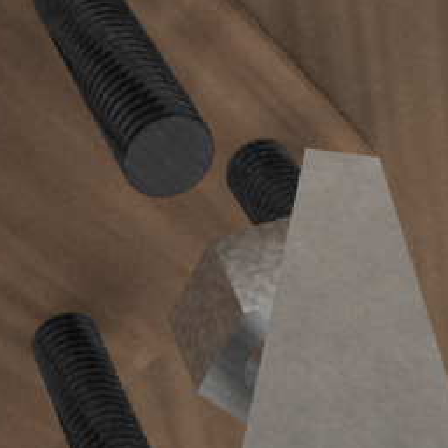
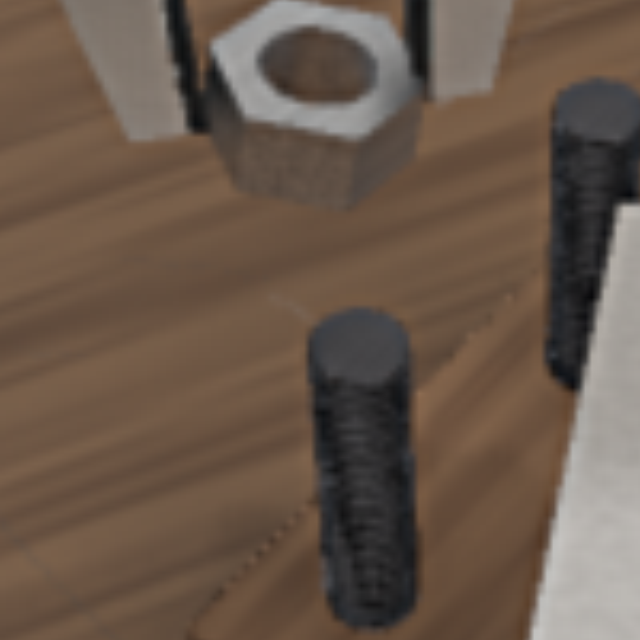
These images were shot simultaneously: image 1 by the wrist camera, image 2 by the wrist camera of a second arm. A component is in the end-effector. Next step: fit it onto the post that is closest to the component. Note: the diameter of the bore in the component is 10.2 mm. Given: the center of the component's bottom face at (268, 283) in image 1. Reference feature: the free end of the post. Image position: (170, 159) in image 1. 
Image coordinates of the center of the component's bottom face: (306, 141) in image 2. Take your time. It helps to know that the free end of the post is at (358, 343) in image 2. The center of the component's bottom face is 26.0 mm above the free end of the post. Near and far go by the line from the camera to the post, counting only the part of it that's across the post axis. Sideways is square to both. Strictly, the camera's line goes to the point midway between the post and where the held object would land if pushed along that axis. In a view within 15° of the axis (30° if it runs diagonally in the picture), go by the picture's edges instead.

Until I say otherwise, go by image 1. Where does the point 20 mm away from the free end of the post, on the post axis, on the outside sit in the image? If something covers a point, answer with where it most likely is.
(240, 275)

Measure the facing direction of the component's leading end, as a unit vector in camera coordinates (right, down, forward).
[-0.36, -0.70, 0.61]

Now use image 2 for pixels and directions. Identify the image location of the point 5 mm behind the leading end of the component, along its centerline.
(313, 97)

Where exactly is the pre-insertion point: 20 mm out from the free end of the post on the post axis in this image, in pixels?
(350, 187)

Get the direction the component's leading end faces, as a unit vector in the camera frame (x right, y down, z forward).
[-0.20, 0.69, 0.69]

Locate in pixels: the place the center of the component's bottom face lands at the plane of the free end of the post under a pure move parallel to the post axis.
(320, 348)

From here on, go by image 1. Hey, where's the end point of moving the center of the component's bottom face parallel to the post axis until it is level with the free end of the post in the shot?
(173, 128)

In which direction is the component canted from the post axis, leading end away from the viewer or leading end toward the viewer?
Toward

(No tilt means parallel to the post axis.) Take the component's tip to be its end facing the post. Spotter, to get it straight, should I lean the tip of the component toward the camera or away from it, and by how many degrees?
Away from the camera, 8°

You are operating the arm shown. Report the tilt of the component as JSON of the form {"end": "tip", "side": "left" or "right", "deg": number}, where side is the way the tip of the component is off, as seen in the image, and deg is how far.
{"end": "tip", "side": "right", "deg": 5}

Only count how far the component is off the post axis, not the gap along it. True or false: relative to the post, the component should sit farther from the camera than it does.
True

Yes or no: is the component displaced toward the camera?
Yes

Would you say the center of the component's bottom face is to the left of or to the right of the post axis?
Right

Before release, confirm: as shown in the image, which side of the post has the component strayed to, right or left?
Right

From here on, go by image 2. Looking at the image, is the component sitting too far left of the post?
Yes

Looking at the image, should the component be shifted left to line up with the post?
No
